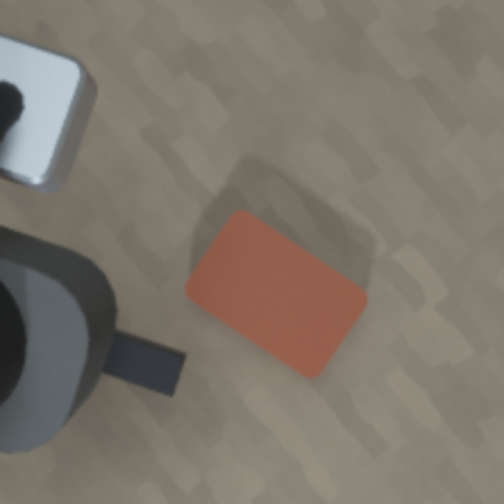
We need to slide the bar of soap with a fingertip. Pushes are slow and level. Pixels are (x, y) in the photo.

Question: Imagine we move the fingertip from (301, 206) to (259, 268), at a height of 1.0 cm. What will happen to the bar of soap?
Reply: It slides, and turns counterclockwise by about 25° (seen from above).
